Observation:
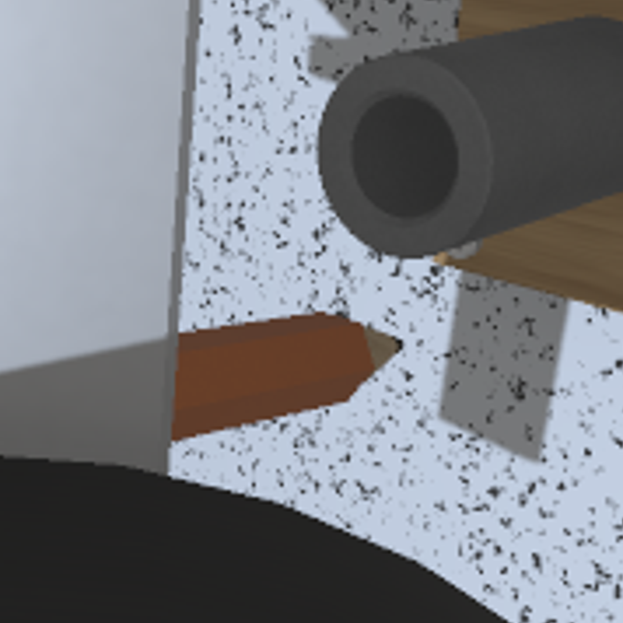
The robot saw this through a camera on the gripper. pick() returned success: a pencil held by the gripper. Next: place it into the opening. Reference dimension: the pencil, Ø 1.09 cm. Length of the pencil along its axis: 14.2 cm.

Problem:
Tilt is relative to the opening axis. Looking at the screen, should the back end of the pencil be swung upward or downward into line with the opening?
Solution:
downward
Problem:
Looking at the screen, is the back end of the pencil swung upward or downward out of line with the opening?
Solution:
upward
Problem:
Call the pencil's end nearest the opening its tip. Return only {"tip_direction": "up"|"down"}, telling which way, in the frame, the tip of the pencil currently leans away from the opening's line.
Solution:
{"tip_direction": "down"}
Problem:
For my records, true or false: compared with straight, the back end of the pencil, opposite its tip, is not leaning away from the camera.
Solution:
True
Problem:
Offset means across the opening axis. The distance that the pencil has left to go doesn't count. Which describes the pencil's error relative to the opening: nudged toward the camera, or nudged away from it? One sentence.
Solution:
It's nudged away from the camera.
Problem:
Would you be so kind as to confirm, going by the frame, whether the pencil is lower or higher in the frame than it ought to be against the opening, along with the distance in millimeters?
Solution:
Lower, 21 mm
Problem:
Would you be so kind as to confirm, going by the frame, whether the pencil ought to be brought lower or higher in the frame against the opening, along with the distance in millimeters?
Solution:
Higher, 21 mm
